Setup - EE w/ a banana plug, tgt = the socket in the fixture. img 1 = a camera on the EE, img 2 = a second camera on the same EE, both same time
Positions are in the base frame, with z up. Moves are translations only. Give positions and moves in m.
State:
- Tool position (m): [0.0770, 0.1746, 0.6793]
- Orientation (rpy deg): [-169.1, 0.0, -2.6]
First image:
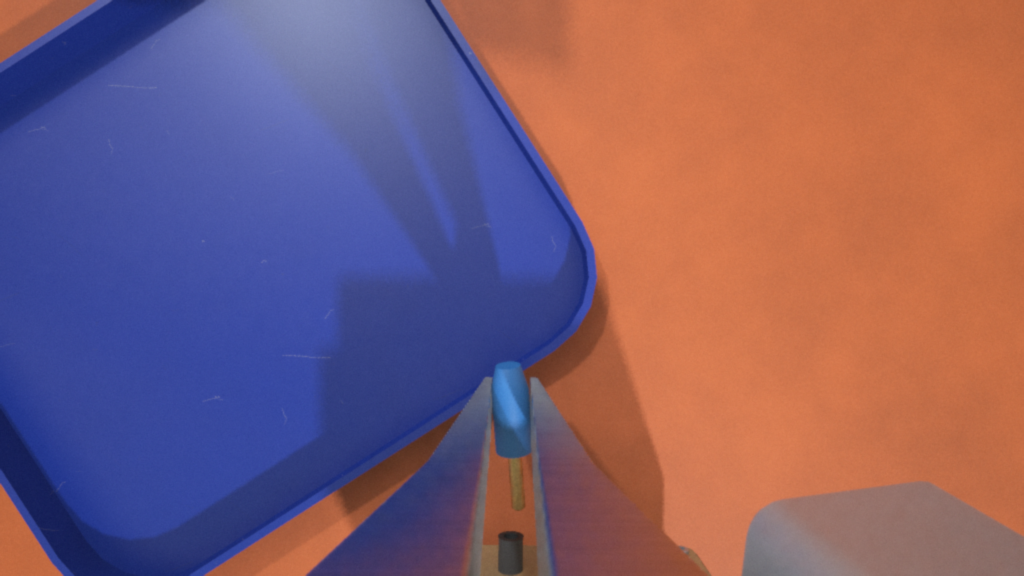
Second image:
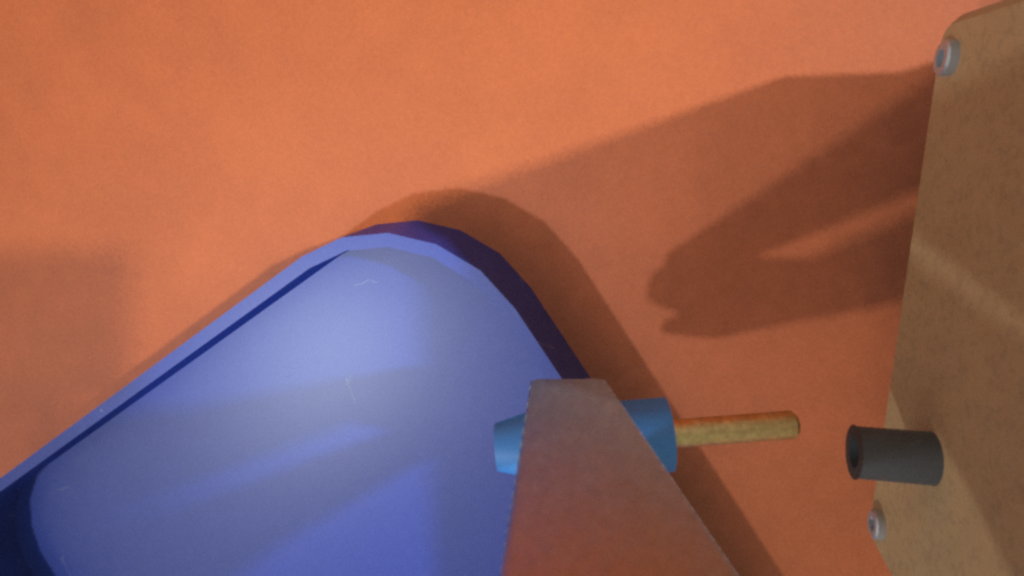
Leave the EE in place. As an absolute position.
[0.0770, 0.1746, 0.6793]
